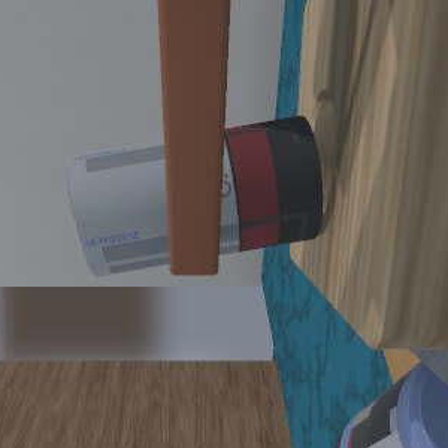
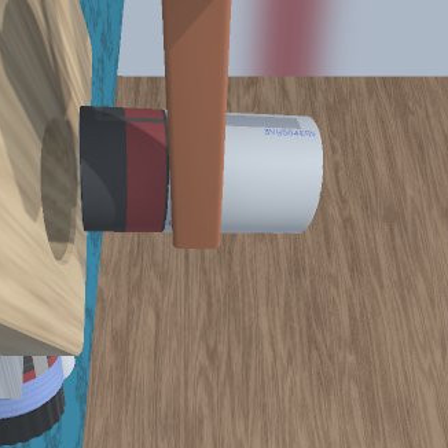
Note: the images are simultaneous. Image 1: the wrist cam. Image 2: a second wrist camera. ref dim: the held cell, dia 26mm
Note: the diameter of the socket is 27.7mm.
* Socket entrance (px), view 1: x=317, y=161
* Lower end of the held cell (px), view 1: x=307, y=179
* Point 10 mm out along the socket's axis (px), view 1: x=274, y=161
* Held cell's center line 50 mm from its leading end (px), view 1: x=83, y=218
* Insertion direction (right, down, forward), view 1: [1.00, 0.00, 0.00]
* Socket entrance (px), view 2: x=60, y=193
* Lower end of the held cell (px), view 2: x=81, y=170
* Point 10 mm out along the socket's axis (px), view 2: x=108, y=193
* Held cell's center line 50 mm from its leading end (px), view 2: x=301, y=176
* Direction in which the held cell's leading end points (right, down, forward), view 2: [-0.99, 0.02, -0.17]
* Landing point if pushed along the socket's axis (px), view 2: x=65, y=170
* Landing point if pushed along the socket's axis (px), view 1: x=323, y=179
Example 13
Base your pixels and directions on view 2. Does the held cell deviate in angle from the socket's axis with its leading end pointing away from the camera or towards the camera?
Towards
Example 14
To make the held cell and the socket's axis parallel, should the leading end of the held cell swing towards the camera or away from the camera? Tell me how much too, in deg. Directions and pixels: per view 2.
Away, 10 degrees
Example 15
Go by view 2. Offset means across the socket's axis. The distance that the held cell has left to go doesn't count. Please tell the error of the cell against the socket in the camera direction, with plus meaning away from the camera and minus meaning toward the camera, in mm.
+5.8 mm
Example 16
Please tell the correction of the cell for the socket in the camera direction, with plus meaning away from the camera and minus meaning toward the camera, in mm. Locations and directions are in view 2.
-5.8 mm
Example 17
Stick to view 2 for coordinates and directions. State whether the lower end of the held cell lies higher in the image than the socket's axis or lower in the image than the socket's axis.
Higher
